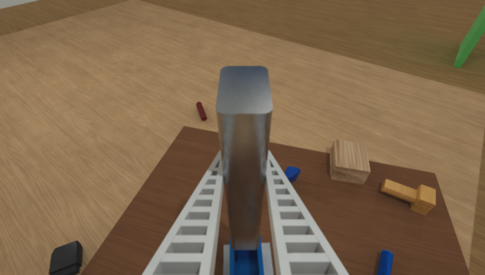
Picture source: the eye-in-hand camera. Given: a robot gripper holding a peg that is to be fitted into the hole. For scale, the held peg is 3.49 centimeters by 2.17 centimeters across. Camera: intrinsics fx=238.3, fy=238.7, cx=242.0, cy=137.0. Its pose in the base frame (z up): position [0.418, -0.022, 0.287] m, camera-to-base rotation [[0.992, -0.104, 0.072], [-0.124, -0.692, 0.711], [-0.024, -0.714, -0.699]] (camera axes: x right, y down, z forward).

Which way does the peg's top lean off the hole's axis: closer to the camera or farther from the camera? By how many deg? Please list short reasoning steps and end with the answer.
If it were straight, the peg would be seen about 25° from end-on
It's seen about 24° from end-on
Its top leans 25 - 24 = 1° closer to the camera, so its leading end points farther from the camera
Answer: Closer, 1°

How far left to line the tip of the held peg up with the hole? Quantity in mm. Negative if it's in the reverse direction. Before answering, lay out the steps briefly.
Leading end at [244, 228], hole at [246, 257]
Gap along the axis ≈ 41.1 mm
Pushed straight in, it lands at [245, 247]
Its miss has a component of 0.1 px left
Scale that way ≈ 1.07 px/mm
Offset = 0.1 / 1.07 = 0.1 mm
Answer: -0.1

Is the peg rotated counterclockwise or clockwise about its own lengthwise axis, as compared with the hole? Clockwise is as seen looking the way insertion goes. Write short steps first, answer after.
Across its leading end, its midline runs from [231, 228] to [258, 228]
Matched to the hole, that would run from [231, 228] to [257, 227]
So it's rolled about 2° clockwise
Answer: Clockwise

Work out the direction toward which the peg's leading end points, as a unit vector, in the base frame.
[-0.01, 0.02, -1.00]

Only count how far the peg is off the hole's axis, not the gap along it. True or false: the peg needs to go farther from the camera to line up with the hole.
False

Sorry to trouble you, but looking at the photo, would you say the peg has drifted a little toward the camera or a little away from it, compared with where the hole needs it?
away

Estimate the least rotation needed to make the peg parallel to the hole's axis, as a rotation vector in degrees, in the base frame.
[-1, -1, 0]

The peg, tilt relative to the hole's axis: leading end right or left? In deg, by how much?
Left, 1°

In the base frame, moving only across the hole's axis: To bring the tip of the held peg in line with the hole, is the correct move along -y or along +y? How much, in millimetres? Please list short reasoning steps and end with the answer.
Move right ≈ 0.1 mm, along [1.00, -0.09, 0.00]
Move farther from the camera ≈ -8.5 mm, along [0.09, 1.00, 0.00]
y: 0.1 × -0.09 + -8.5 × 1.0 = -8.5 mm
Answer: -y, 8.5 mm
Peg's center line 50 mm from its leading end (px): [244, 195]
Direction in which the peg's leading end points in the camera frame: [0.01, 0.70, 0.71]
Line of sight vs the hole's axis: 19°
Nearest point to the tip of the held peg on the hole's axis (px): [245, 238]
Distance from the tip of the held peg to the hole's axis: 8.5 mm
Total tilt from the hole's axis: 1°
